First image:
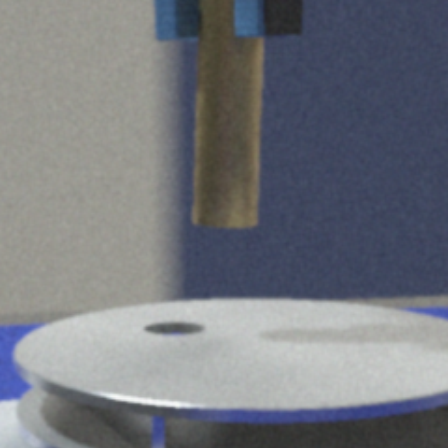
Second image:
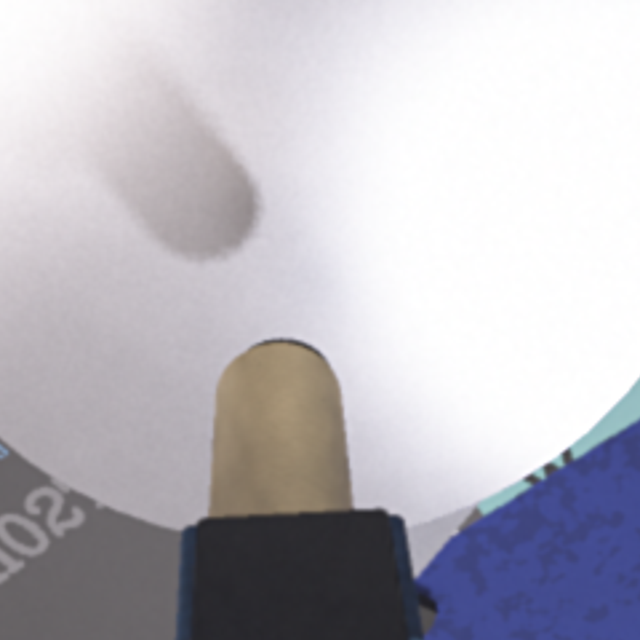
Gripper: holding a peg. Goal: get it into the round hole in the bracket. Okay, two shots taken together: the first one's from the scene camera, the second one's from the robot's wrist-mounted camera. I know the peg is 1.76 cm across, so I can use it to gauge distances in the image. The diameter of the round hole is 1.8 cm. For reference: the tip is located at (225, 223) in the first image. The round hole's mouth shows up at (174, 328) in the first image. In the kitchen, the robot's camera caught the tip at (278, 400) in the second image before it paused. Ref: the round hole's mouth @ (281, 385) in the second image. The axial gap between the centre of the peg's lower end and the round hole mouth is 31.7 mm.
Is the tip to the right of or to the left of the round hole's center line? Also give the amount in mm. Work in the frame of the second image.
Left, 0.6 mm
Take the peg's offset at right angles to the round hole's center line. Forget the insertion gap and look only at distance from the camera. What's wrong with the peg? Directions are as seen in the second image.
Too close to the camera.
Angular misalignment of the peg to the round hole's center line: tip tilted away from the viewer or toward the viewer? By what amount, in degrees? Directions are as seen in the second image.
Away, 1°
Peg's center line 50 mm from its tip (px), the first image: (230, 38)
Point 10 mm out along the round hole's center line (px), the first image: (174, 294)
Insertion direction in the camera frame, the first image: [0.00, 0.98, 0.20]
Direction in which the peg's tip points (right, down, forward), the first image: [-0.02, 0.98, 0.21]
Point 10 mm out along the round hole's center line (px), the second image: (283, 418)
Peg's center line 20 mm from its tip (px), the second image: (280, 482)
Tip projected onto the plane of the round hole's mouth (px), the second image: (274, 292)
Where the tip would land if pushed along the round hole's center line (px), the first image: (225, 335)
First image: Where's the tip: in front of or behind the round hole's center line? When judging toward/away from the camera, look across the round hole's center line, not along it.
In front
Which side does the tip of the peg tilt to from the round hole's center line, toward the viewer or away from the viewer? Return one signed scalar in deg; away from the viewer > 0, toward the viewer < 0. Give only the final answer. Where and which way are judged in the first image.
0
